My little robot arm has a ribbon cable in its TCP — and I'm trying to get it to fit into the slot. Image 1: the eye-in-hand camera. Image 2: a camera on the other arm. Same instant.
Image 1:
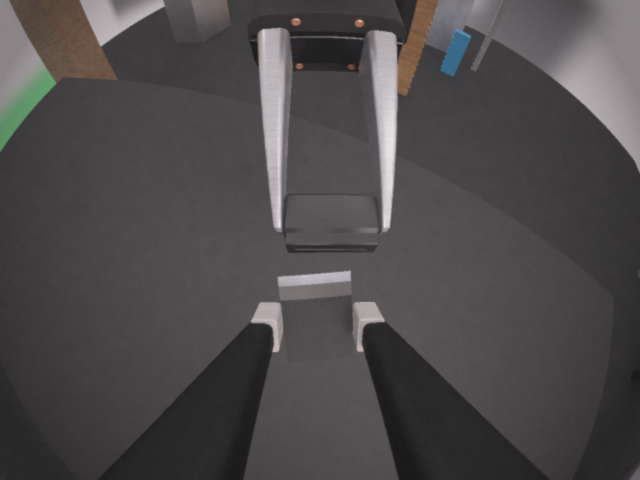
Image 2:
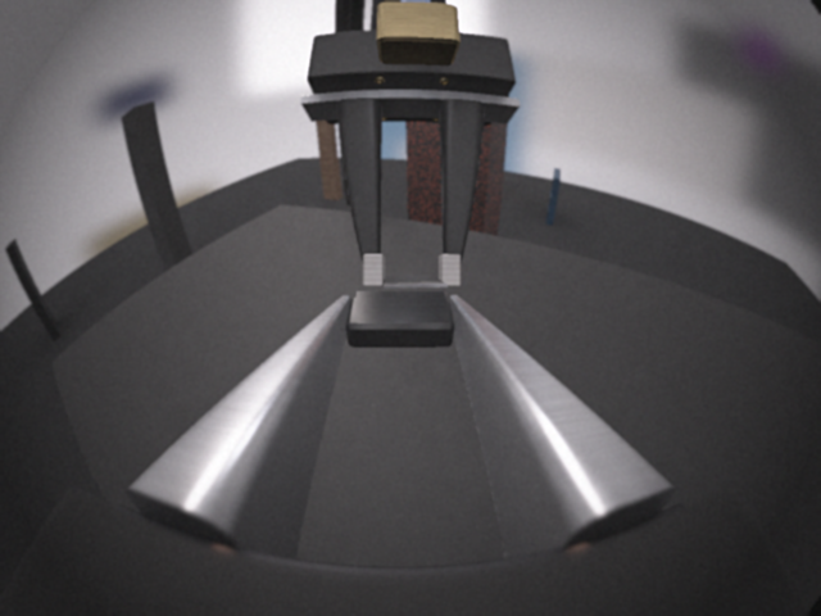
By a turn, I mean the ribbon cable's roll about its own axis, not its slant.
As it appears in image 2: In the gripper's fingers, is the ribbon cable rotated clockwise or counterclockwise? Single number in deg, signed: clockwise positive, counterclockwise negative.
-1.0
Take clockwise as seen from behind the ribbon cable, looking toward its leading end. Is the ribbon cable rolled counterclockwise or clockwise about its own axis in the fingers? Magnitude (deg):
clockwise, 1.0°
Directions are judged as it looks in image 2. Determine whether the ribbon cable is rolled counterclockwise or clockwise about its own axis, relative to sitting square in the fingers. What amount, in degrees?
counterclockwise, 1.0°
